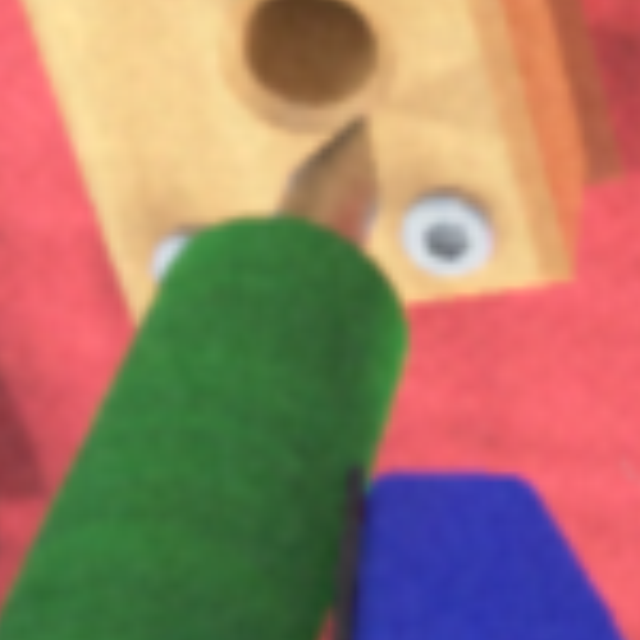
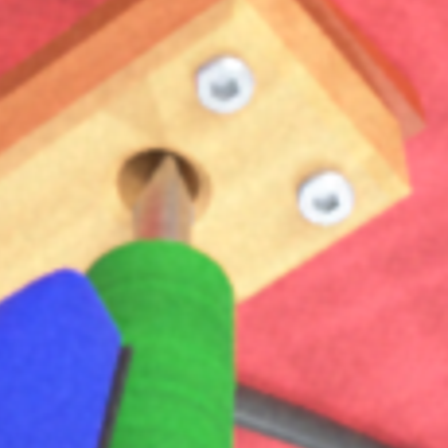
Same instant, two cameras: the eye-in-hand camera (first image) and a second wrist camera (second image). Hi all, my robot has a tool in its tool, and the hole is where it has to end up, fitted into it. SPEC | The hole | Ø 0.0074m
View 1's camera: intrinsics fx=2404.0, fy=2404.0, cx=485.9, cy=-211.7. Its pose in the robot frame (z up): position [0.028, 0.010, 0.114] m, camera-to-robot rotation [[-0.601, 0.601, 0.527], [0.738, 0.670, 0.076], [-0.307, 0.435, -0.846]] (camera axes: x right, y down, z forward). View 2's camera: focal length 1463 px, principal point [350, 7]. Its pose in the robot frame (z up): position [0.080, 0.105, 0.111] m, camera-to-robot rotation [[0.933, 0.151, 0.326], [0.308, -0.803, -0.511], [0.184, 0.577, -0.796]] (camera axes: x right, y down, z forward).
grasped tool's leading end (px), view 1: [363, 120]
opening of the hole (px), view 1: [306, 58]
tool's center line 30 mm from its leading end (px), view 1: [216, 492]
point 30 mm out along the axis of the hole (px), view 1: [185, 429]
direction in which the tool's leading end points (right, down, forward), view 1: [0.15, -0.38, 0.91]
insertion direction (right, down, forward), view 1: [0.10, -0.41, 0.91]
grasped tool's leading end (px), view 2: [168, 159]
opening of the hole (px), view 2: [157, 191]
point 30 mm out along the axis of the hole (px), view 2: [129, 430]
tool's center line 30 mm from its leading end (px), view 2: [145, 418]
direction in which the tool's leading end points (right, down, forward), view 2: [-0.06, -0.49, 0.87]
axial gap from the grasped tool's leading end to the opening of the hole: 1.4 mm
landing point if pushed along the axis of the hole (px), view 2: [169, 151]
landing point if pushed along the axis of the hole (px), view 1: [366, 106]
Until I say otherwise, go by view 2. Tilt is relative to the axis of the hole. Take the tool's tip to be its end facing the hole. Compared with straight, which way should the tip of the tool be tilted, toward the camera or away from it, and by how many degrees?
Away from the camera, 3.5°
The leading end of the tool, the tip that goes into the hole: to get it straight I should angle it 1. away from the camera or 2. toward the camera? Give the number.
1
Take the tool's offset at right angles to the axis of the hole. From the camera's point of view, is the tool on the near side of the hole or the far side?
The near side.
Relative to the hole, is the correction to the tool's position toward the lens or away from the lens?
Away from the lens
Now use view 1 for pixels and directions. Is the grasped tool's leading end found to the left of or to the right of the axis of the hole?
right
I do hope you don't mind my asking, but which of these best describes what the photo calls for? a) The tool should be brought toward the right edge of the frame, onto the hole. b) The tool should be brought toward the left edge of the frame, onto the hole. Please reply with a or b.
b
